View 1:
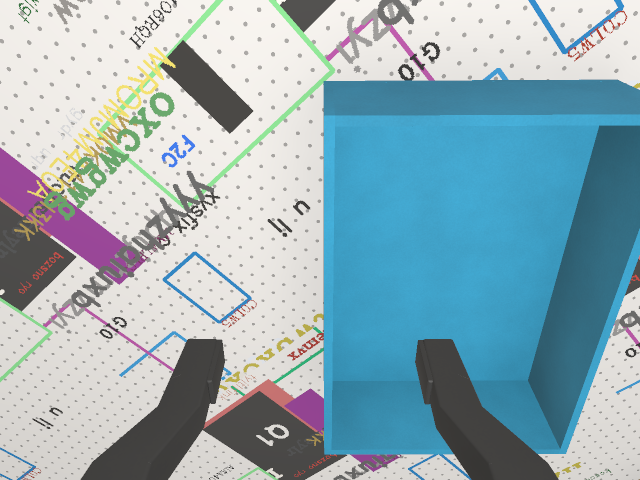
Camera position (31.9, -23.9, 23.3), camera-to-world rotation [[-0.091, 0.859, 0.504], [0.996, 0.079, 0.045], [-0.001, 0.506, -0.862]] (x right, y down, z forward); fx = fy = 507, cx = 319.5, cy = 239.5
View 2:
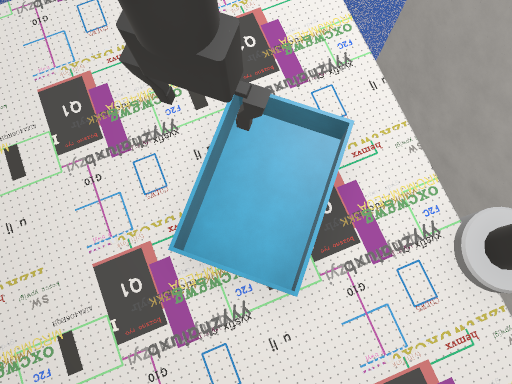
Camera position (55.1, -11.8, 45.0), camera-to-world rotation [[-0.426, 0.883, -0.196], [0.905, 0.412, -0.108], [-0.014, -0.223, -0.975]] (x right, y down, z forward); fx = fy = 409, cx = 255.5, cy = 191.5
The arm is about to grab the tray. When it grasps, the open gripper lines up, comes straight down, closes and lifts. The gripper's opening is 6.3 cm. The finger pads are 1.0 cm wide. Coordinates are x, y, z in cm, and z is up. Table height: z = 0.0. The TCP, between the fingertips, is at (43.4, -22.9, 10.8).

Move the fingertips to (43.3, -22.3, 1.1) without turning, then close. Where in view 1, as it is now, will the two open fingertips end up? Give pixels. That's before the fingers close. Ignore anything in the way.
(267, 212) and (395, 213)

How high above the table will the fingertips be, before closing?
1.1 cm

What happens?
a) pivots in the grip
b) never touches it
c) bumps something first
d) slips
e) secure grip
e

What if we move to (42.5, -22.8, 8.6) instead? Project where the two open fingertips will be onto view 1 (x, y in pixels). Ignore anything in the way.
(236, 290) and (414, 290)

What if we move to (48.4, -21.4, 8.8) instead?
(269, 409) and (422, 409)

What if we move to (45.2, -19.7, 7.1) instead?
(315, 327) and (469, 327)

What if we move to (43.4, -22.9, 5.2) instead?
(245, 259) and (395, 259)

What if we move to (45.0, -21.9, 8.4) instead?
(260, 341) and (424, 341)

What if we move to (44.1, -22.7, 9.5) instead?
(235, 340) and (412, 340)

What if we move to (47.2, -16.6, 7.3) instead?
(384, 370) and (530, 370)
